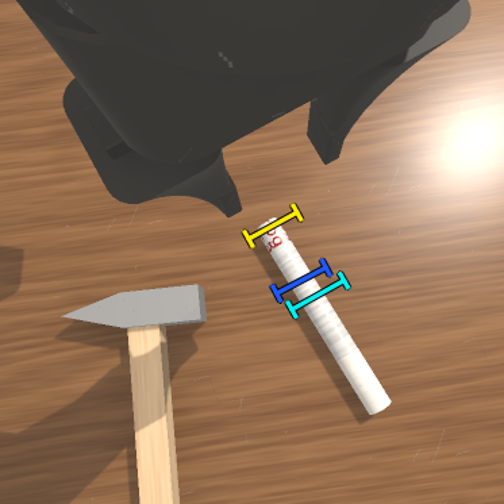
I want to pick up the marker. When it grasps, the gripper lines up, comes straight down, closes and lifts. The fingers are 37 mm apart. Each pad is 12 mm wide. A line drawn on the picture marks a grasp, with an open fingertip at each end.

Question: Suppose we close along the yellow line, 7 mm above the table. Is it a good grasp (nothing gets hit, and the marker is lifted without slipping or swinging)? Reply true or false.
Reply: true
